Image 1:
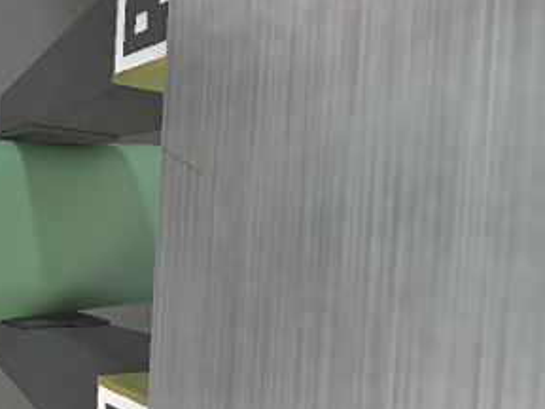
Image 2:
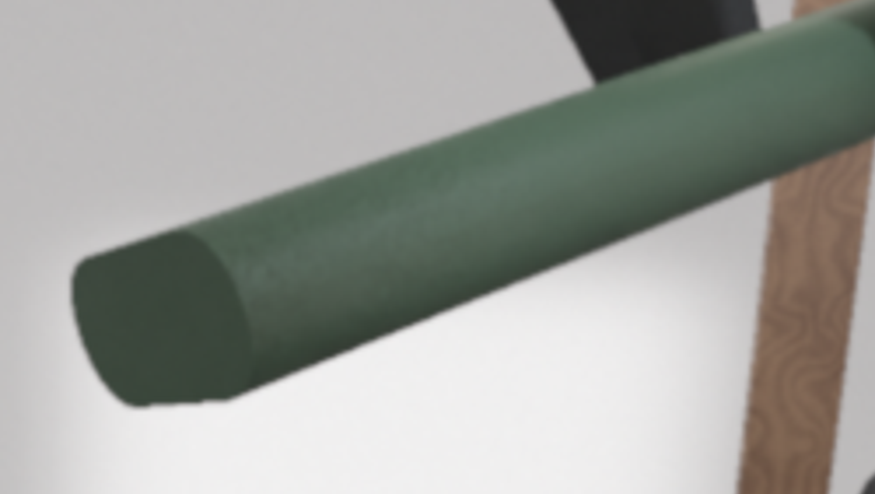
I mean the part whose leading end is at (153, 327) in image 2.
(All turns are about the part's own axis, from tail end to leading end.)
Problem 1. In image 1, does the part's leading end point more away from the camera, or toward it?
Away
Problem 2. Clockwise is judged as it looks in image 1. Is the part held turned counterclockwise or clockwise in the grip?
Counterclockwise
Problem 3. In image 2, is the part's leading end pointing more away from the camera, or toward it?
Toward
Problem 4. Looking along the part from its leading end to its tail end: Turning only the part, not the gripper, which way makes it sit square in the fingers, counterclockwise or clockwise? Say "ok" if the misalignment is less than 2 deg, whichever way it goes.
Counterclockwise
